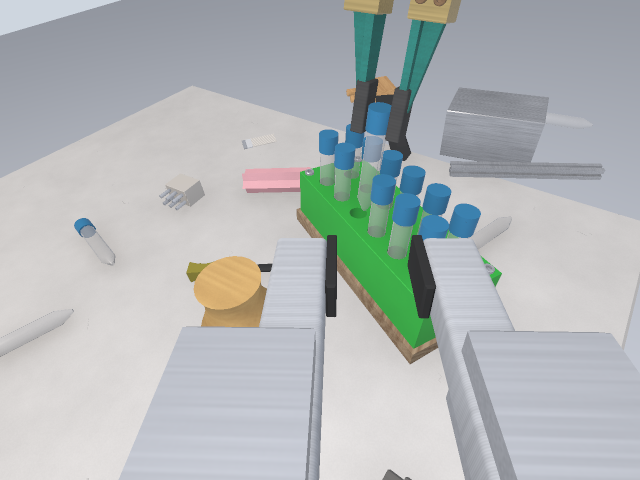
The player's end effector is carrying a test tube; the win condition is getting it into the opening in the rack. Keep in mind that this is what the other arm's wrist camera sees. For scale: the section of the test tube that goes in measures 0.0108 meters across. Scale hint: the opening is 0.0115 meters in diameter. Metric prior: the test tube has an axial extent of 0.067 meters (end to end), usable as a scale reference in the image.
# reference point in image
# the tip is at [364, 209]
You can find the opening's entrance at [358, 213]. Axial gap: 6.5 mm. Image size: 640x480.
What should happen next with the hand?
Swing the test tube's tail end 2.1° left, pivoting on its tip. Move the test tube 3.5 mm left and 4.5 mm away from the camera. Then push it straight in.
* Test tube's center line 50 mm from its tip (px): [376, 137]
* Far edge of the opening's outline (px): [358, 207]
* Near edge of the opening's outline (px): [357, 218]
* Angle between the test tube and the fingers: 8.8°
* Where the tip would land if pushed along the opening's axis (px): [363, 217]
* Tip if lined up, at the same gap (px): [359, 205]
